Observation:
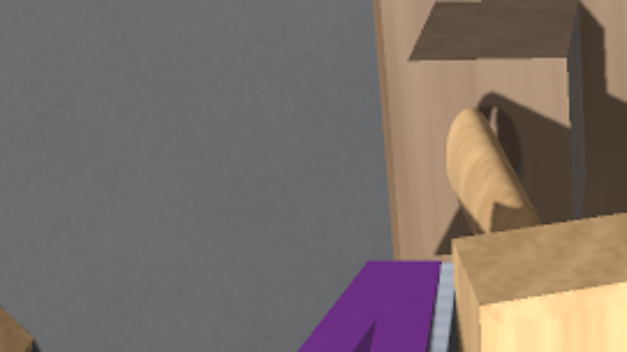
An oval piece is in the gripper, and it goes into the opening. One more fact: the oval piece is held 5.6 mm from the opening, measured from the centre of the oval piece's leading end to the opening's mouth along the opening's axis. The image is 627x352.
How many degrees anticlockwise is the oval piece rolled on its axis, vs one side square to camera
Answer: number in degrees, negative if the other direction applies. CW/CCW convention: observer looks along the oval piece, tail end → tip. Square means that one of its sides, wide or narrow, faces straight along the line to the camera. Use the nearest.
-21
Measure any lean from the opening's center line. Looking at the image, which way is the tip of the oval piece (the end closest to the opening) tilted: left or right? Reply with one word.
left
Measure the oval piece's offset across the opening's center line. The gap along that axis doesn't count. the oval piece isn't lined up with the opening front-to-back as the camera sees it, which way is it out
forward, toward the camera
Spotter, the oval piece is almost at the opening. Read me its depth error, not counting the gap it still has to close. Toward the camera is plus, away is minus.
+2.4 mm
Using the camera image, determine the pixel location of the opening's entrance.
[493, 158]
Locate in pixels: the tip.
[469, 153]
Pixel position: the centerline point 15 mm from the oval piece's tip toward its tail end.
[517, 252]
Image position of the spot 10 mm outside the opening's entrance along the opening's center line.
[477, 214]
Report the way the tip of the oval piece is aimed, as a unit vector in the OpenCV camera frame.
[-0.32, -0.33, 0.89]
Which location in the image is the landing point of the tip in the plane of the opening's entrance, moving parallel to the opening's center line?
[478, 124]
